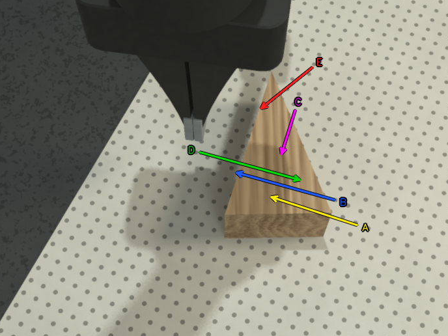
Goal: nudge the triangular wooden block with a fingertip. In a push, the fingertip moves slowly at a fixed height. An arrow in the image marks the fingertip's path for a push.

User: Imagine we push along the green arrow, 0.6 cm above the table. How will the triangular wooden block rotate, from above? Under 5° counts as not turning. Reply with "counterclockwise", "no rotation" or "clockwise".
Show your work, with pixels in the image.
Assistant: The push goes from [199, 152] to [299, 179].
In the image, it goes mostly right.
The center of mass is at [273, 177]. Projected to the push's height, it's at [272, 187].
The push's line passes above the center of mass.
Pushing right, above the center of mass, turns it clockwise.
Answer: clockwise
